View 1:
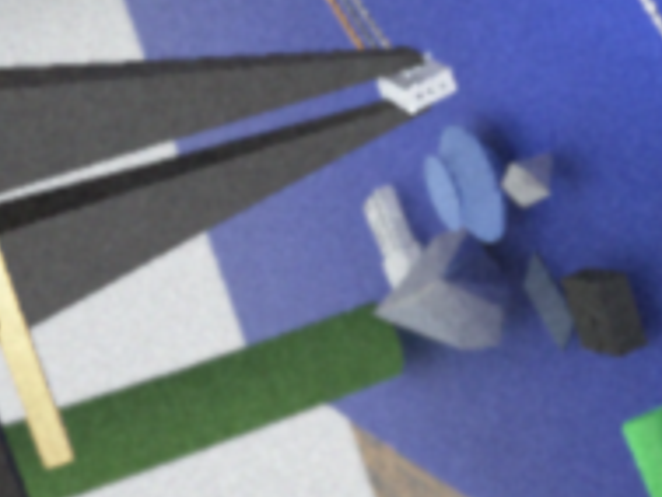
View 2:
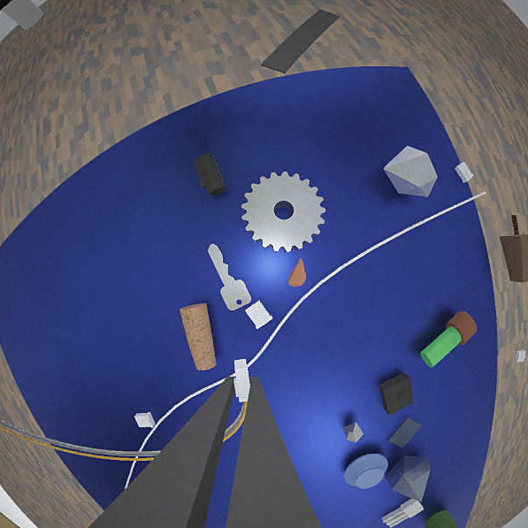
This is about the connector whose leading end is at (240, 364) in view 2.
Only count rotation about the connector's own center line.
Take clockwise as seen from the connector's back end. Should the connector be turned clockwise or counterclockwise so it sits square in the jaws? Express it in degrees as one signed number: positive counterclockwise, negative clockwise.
9

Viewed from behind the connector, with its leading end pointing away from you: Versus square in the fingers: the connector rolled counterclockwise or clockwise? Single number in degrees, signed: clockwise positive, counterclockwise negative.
9
